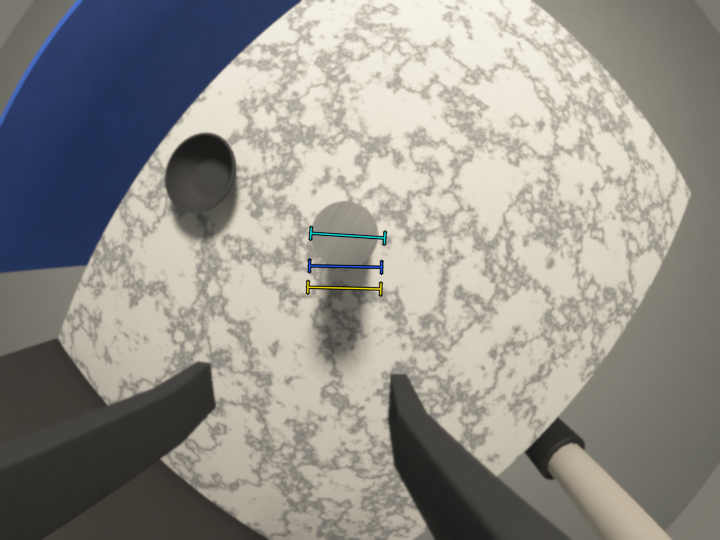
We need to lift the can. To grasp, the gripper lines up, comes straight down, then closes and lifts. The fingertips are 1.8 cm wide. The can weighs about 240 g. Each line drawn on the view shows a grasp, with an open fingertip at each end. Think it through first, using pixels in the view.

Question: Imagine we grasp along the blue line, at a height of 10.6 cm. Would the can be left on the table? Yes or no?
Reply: Open fingertips: (309, 265) and (381, 267)
Way in: clear.
The fingers overlap it by 2.8 cm from their tips.
They meet a corner or a slope.
That's too steep for friction to hold.
Answer: Yes
